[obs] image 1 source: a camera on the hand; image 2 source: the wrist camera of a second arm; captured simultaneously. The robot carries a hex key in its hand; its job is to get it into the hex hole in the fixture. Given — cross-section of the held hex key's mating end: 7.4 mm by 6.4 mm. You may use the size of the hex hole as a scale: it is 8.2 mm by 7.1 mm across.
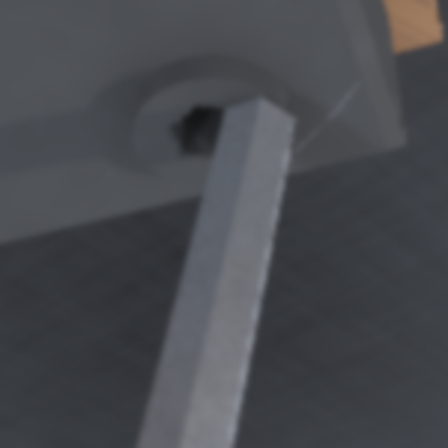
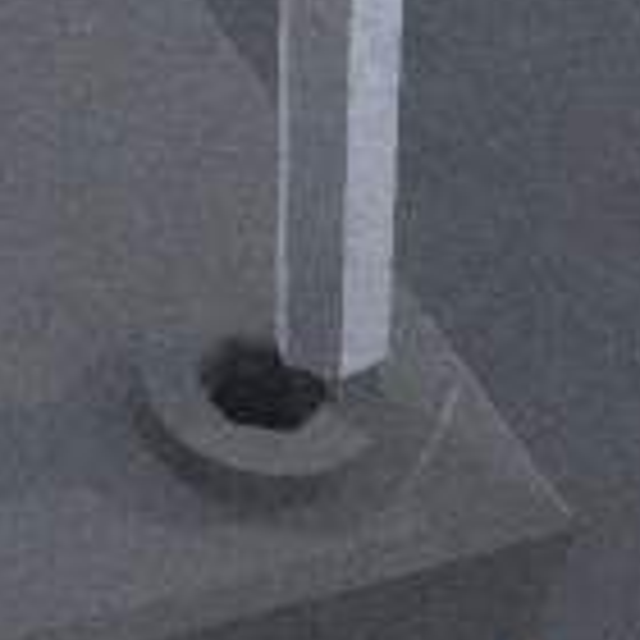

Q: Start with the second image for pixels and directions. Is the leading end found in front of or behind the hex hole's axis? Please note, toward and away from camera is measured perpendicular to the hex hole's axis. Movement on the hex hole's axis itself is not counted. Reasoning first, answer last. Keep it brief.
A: The second image: leading end at (331, 349), hex hole at (262, 382)
The first image: leading end at (258, 126), hex hole at (210, 135)
Let g be the gap along the axis, d the offset away from the second image's camera, and s the offset to the right in the second image
s ≈ 3.5 mm
In the second image it looks 3.2 mm out along the axis: 0.72 g + 0.69 d - 0.01 s = 3.2
In the first image it looks -0.7 mm out along the axis: 0.74 g - 0.63 d + 0.25 s = -0.7
Solving: g = 1.0 mm, d = 3.7 mm
=> behind

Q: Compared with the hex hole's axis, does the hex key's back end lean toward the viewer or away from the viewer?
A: away

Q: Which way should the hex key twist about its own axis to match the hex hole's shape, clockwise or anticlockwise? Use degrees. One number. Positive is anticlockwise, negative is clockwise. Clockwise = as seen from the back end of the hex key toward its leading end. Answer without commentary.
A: 22

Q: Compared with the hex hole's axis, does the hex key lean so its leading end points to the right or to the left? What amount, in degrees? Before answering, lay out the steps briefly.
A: Leading end at (331, 349)
20 mm back along its center line: (338, 72)
If it were straight, that would be at (410, 107)
The difference has a component of 79.1 px to the left
At about 17.27 px/mm, that's 79.1 / 17.27 = 4.6 mm
Its back end leans asin(4.6 / 20) = 13° that way, so its leading end points to the right
=> 13° right
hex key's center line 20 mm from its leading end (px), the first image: (226, 266)
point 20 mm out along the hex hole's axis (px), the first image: (213, 302)
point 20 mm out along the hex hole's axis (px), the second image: (335, 141)
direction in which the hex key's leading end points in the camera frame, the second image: [0.06, 0.78, 0.63]
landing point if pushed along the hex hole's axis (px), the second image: (328, 360)
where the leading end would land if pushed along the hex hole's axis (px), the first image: (258, 119)

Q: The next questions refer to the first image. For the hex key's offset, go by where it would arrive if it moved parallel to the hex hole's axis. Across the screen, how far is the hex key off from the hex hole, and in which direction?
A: 4.7 mm to the right

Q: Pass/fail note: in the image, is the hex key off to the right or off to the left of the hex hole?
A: Off to the right

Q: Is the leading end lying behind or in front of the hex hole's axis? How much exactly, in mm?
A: 2.0 mm in front

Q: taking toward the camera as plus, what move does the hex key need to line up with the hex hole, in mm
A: -2.0 mm
